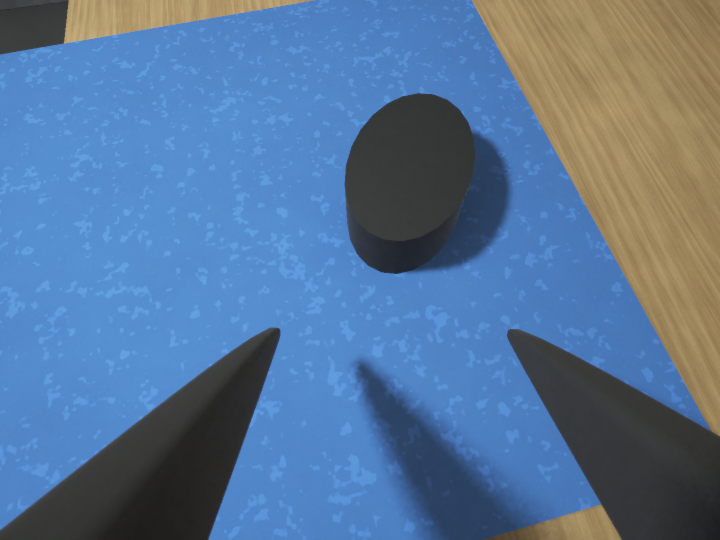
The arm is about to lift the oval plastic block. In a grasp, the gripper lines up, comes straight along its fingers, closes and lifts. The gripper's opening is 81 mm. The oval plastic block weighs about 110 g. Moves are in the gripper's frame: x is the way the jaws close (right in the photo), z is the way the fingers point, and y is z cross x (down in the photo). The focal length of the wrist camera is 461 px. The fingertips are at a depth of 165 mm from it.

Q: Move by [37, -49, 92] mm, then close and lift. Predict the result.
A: A finger hits the oval plastic block on the way in.

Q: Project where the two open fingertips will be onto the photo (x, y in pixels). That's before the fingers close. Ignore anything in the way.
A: [378, 178] and [534, 178]

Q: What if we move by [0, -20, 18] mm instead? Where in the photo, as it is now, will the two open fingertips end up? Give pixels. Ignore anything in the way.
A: [286, 267] and [497, 268]

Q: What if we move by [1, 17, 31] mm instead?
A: [296, 341] and [484, 342]
